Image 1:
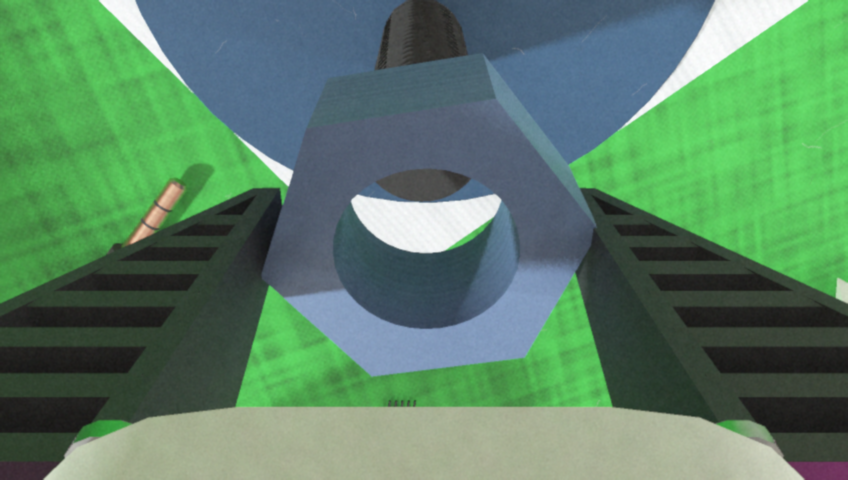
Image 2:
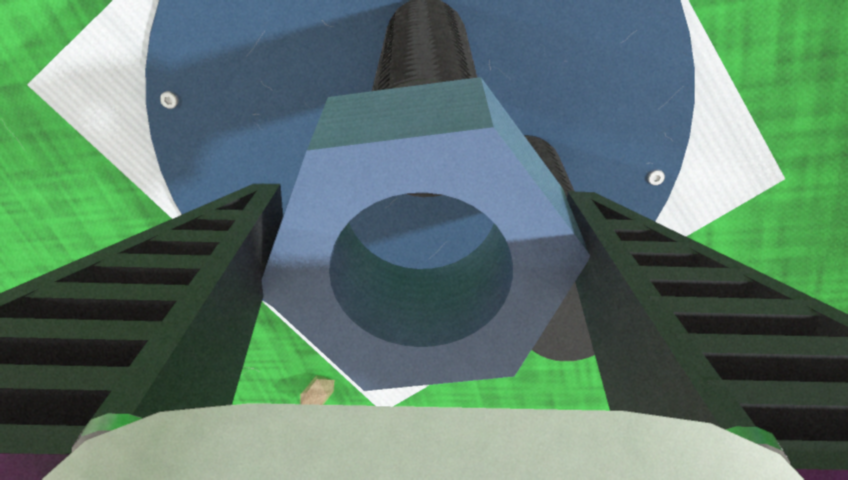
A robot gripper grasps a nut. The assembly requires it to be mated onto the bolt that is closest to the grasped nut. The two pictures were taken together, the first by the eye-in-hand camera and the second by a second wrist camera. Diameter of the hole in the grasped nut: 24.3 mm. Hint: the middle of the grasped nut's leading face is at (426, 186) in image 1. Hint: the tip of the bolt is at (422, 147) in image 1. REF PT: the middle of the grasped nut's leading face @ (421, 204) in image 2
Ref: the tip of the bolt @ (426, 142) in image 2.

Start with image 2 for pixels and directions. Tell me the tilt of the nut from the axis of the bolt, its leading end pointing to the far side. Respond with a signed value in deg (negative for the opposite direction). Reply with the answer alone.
0

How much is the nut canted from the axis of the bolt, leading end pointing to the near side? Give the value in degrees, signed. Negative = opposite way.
0

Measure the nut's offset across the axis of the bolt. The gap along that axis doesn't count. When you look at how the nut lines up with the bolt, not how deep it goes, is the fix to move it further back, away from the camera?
No

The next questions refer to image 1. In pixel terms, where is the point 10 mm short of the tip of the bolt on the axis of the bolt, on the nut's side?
(421, 170)

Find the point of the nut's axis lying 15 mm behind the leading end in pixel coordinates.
(426, 233)

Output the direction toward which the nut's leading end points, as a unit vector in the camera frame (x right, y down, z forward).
[0.00, -0.50, 0.86]

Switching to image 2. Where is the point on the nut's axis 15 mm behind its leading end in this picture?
(421, 253)

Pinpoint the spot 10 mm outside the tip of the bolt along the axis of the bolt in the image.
(426, 164)

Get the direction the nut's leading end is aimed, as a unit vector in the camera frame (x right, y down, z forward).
[0.00, -0.50, 0.86]

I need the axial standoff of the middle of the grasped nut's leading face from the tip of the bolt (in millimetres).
20.8

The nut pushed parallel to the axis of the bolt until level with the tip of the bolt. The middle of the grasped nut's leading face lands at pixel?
(422, 153)

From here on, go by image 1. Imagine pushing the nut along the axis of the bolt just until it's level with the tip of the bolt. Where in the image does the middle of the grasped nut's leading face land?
(425, 136)
